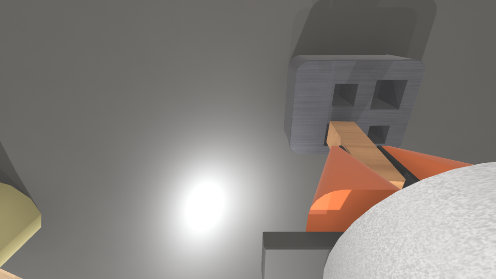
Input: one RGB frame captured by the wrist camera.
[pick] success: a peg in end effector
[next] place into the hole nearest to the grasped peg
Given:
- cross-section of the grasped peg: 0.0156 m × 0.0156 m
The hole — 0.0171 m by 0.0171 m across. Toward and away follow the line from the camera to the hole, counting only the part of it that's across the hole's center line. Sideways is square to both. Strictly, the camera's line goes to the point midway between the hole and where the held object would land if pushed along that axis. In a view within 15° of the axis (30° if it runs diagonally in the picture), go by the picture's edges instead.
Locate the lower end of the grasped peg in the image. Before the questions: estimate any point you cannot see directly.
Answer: (339, 131)
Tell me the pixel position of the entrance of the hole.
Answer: (337, 134)
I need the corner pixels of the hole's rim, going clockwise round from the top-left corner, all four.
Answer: (327, 123), (351, 123), (347, 145), (323, 145)
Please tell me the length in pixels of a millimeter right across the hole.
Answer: 1.5
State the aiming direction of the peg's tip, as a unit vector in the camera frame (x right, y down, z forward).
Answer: [0.09, -0.43, 0.90]
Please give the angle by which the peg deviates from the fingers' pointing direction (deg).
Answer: 5°
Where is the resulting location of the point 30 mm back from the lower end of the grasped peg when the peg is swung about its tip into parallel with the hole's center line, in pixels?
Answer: (359, 153)
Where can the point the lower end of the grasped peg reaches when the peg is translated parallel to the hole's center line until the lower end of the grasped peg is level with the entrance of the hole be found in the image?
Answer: (336, 128)
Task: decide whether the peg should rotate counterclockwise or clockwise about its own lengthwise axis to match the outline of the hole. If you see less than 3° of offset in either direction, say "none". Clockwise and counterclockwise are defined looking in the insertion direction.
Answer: none
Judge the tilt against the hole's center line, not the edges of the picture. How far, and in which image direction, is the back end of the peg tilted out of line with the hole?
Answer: 4° to the left
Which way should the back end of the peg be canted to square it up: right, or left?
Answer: It should be canted right.
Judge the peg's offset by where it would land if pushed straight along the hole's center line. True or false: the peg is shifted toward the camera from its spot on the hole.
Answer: True
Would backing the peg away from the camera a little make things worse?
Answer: No
